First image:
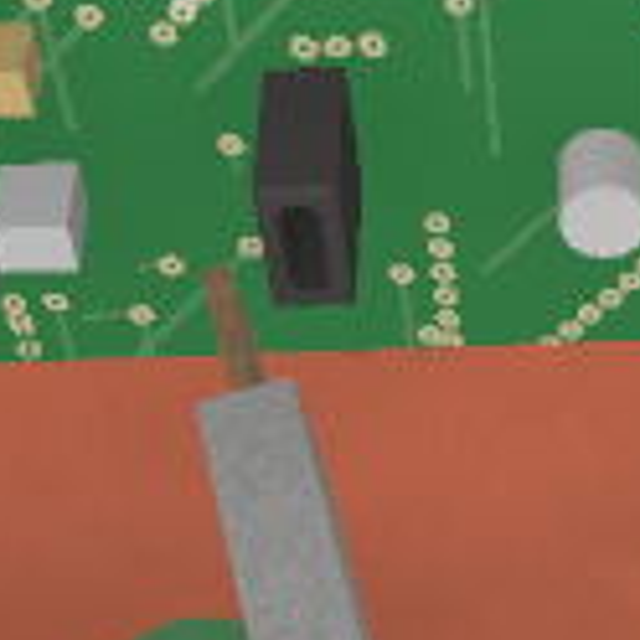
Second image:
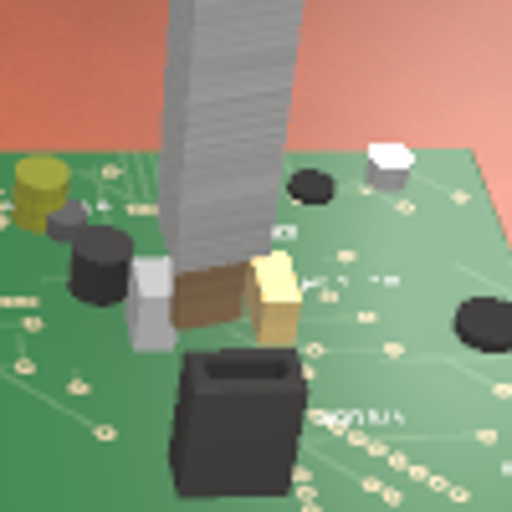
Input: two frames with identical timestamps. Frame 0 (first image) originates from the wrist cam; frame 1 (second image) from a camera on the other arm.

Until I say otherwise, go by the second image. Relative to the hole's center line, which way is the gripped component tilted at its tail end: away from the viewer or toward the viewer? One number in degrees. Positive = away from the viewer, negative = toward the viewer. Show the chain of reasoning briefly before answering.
If it were straight, the gripped component would be seen about 51° from end-on
It's seen about 36° from end-on
Its tail end leans 51 - 36 = 15° toward the viewer, so its tip points away from the viewer
So: -15
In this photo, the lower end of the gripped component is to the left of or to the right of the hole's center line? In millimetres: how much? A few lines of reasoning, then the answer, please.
Tip at (205, 317), hole at (246, 367)
Gap along the axis ≈ 1.0 mm
Pushed straight in, it lands at (204, 326)
Its miss has a component of 48.7 px to the left
Scale that way ≈ 11.35 px/mm
Offset = 48.7 / 11.35 = 4.3 mm
So: Left, 4.3 mm
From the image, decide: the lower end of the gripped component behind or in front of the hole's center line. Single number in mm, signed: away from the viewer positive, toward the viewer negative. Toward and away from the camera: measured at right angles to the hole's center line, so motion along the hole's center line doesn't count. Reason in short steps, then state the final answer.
The second image: tip at (205, 317), hole at (246, 367)
The first image: tip at (226, 296), hole at (304, 252)
Let g be the gap along the axis, d the offset away from the second image's camera, and s the offset to the right in the second image
s ≈ -4.3 mm
In the second image it looks 3.7 mm out along the axis: 0.76 g + 0.65 d + 0.01 s = 3.7
In the first image it looks -5.0 mm across the axis (right is positive): -1.0 d + 0.09 s = -5.0
Solving: g = 1.0 mm, d = 4.6 mm
So: 4.6
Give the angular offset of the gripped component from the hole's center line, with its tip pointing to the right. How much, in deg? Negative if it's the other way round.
2
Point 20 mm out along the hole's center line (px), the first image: (287, 467)
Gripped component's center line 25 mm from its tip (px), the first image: (298, 586)
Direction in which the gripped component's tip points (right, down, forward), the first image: [-0.26, -0.84, 0.48]
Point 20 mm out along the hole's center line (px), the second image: (277, 186)
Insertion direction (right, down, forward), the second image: [-0.11, 0.79, 0.61]
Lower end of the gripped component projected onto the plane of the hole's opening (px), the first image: (227, 287)
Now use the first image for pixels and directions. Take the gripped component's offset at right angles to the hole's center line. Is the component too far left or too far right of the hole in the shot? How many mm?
Left, 4.9 mm
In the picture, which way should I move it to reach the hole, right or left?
right
